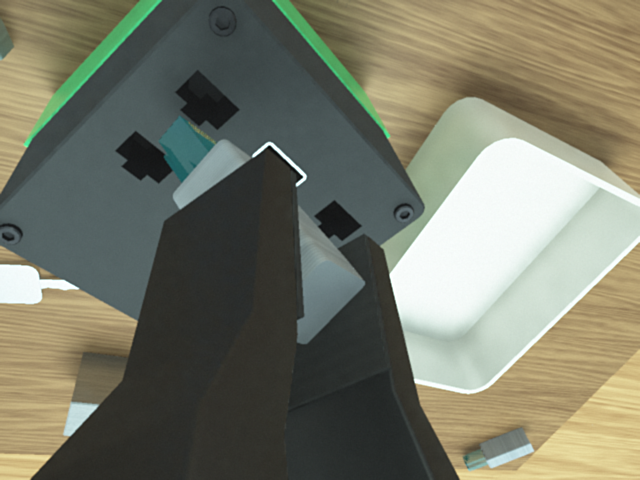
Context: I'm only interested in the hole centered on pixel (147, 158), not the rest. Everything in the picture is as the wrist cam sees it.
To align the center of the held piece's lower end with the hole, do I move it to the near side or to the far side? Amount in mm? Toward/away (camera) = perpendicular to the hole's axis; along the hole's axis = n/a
far side, 10.5 mm
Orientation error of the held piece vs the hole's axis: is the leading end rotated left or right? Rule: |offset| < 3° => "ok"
left
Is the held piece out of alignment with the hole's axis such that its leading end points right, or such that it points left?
left
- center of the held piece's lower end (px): [189, 141]
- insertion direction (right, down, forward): [-0.16, -0.62, 0.77]
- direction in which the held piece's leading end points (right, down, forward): [-0.54, -0.61, 0.58]
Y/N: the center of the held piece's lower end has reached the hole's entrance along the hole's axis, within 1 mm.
no
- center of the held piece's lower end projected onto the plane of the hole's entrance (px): [190, 122]
